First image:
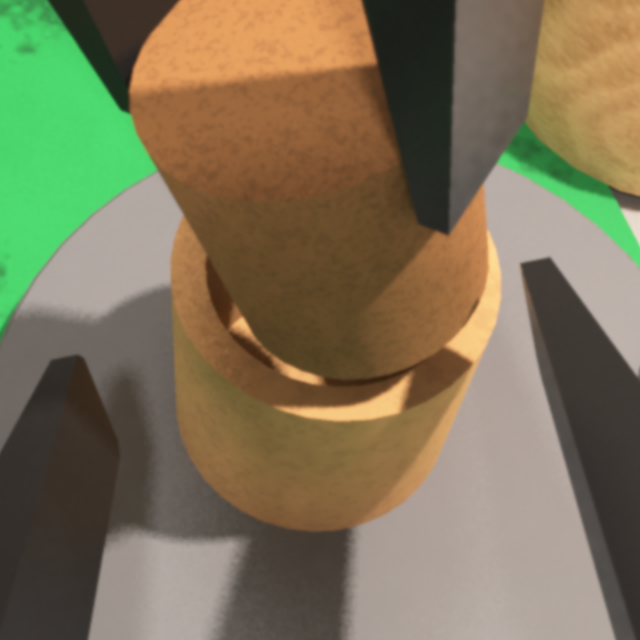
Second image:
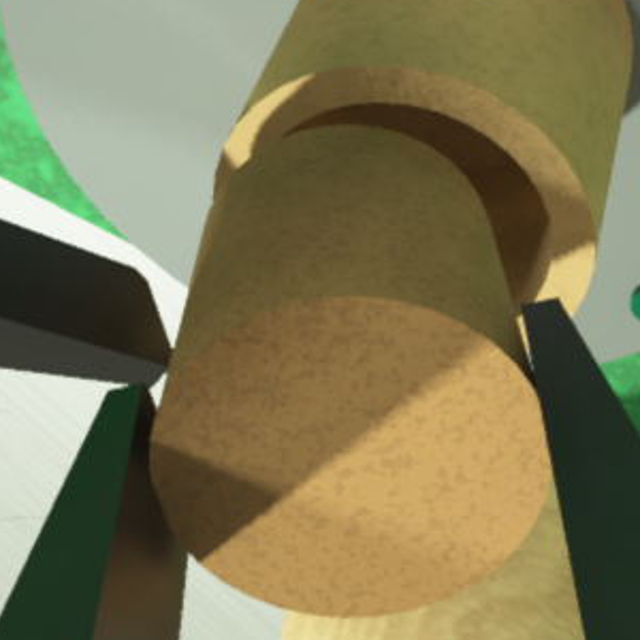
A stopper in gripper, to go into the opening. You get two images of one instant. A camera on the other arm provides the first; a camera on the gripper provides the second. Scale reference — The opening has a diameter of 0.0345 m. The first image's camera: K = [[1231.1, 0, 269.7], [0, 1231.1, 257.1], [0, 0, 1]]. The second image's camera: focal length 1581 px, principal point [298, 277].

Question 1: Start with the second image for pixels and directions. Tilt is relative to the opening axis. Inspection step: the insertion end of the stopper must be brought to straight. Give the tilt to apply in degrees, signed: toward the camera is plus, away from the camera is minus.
13°
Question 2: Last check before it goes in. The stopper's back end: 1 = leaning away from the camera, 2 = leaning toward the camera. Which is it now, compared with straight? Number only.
2
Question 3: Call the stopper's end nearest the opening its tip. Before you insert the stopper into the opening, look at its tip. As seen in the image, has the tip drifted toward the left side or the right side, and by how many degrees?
The left side, 11 degrees
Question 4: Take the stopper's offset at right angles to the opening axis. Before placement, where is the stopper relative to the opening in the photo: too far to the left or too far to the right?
It's too far to the left.
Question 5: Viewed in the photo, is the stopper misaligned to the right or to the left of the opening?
Left
